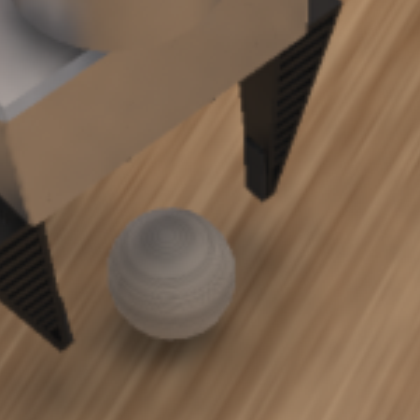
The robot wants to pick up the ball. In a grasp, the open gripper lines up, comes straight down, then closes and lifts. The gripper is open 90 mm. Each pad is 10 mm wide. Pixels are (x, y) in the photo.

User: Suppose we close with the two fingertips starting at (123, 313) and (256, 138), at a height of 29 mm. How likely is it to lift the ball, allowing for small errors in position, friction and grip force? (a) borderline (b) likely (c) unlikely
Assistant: a
